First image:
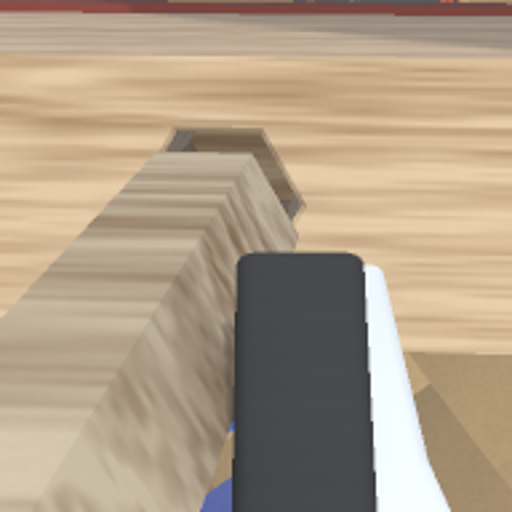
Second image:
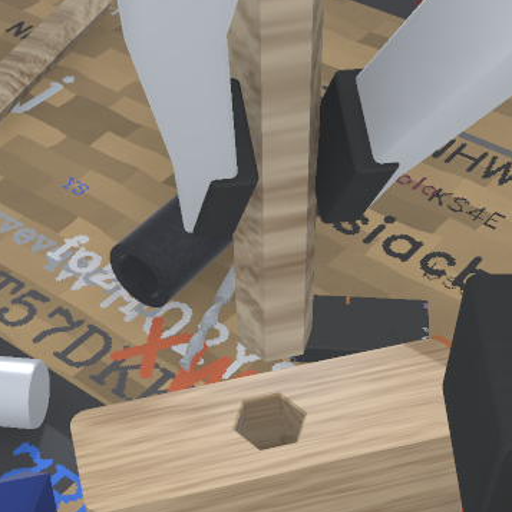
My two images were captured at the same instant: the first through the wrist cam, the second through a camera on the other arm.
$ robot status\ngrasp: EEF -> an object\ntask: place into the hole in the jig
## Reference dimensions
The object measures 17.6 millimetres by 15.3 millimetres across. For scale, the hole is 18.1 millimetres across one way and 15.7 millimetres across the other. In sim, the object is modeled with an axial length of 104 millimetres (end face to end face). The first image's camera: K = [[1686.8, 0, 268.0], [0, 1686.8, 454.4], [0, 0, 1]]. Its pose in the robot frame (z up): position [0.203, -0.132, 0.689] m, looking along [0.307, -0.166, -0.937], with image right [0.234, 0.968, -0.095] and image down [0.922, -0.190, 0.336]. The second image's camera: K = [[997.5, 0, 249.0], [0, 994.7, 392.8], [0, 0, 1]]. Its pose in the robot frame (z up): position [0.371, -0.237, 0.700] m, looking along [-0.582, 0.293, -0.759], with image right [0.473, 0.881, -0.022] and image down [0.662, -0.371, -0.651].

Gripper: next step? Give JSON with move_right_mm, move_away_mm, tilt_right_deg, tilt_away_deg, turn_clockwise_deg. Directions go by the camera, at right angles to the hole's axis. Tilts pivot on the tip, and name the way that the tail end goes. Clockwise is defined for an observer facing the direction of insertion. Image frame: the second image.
{"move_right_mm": -1.4, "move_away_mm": -3.2, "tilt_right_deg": 0, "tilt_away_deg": 0, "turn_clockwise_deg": 0}
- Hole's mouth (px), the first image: [218, 204]
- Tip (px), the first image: [205, 234]
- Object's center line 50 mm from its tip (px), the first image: [106, 396]
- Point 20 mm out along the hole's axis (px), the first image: [193, 244]
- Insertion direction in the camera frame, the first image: [0.09, -0.34, 0.94]
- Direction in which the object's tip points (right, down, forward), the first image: [0.09, -0.34, 0.94]
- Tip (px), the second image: [275, 334]
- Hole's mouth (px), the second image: [269, 420]
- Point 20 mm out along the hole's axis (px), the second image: [269, 367]
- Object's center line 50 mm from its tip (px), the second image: [274, 153]
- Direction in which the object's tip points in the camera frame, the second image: [0.02, 0.65, 0.76]
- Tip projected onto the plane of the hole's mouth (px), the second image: [275, 410]
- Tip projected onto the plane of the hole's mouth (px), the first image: [238, 180]
